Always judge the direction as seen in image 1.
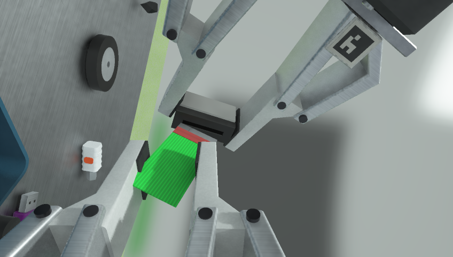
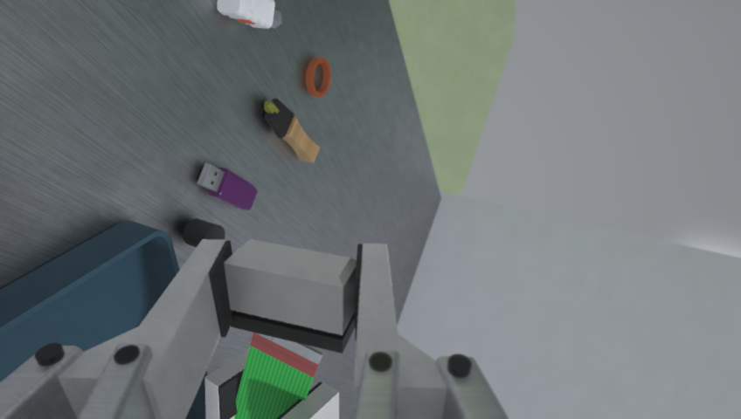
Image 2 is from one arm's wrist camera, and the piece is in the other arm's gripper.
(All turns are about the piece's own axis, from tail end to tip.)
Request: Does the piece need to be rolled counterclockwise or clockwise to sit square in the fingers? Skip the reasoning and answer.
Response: Counterclockwise
